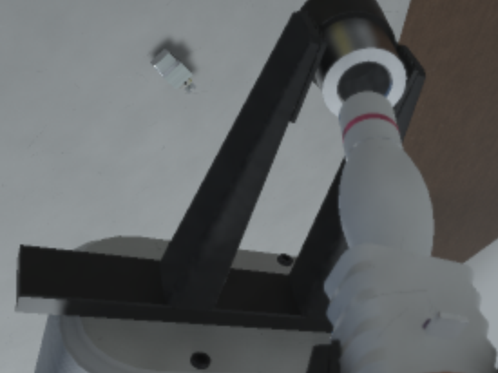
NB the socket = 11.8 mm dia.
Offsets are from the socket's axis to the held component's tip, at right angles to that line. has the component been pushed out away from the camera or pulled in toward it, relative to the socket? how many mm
pulled in toward the camera, 4 mm

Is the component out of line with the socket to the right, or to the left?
left

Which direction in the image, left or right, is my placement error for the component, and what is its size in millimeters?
Left, 2 mm

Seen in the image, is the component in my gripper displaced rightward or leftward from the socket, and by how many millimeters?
Leftward, 2 mm

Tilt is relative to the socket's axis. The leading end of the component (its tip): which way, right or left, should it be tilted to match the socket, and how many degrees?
Left, 7°

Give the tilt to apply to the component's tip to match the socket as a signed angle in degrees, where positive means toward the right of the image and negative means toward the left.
-7°

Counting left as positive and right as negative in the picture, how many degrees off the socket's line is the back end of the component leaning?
7°

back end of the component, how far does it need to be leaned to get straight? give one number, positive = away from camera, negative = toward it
+2°
